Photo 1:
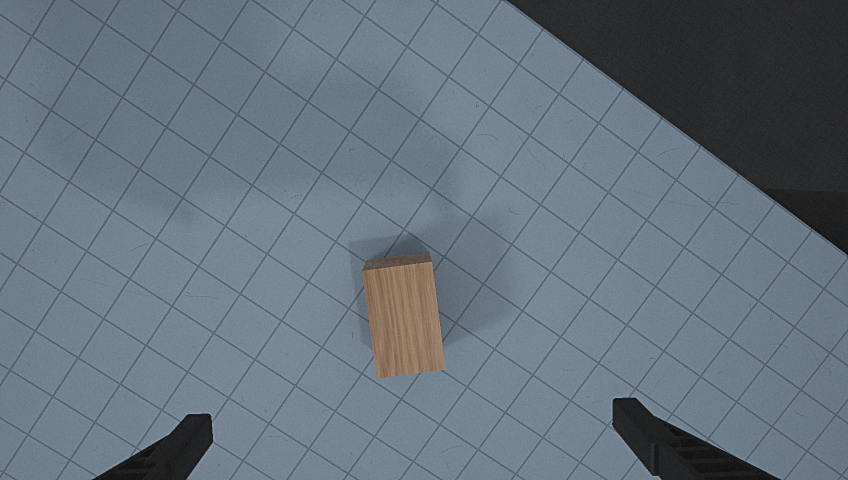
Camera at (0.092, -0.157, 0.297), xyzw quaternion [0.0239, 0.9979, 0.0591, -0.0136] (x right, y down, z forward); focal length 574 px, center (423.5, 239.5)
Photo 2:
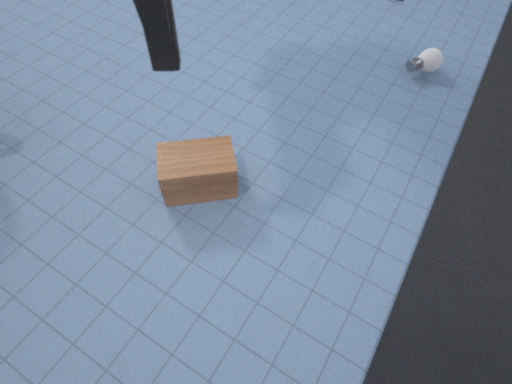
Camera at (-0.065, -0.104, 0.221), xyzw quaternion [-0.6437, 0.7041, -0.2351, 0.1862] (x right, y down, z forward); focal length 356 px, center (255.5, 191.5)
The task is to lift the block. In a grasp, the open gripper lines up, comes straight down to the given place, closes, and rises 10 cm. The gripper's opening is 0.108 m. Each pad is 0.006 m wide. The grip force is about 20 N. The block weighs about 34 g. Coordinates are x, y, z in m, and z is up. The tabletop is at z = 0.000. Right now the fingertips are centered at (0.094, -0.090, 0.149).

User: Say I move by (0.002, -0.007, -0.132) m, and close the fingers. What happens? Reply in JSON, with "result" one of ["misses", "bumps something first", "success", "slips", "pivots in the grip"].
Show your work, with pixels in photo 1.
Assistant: Open fingertips: (296, 297) and (513, 290)
Their height above the table: 0.017 m
Way in: clear.
The fingers overlap it by 0.016 m from their tips.
Width at the pads: 0.033 m
Once gripped, the pads press on it about 5° from head-on.
Weight: about 34 g
Center of mass: (404, 312), 0.010 m horizontally from the middle of where it's gripped
The pads can hold that.
Answer: {"result": "success"}

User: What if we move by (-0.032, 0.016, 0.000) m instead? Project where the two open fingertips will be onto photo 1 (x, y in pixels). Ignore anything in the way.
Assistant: (336, 475) and (726, 459)

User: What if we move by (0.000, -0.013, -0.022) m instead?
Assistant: (233, 356) and (586, 343)
